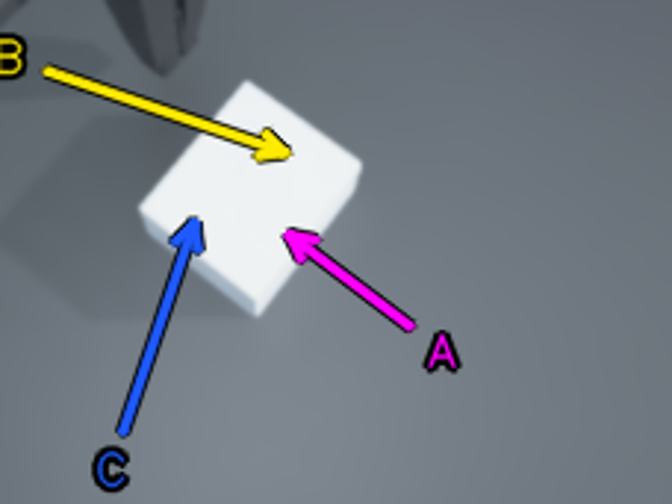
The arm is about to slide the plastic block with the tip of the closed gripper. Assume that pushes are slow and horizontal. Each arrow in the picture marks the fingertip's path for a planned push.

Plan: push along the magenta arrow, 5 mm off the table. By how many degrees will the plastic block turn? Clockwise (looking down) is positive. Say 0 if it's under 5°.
0

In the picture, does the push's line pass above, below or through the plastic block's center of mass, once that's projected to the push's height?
Through it

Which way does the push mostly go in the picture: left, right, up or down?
left

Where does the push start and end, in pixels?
From [409, 326] to [289, 235]
